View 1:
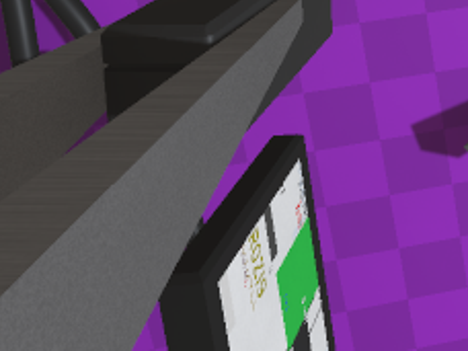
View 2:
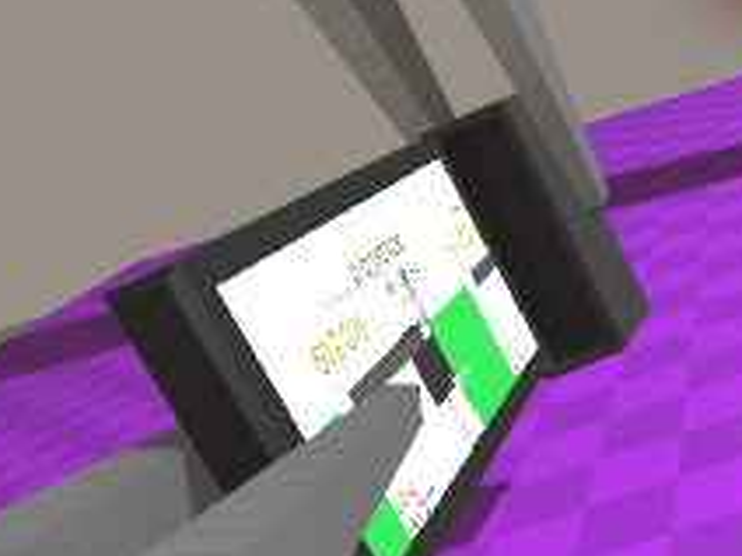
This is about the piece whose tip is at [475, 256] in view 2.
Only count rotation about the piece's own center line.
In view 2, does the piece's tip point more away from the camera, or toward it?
away
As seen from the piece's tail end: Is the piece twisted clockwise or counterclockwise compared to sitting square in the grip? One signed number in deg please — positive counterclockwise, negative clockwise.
23
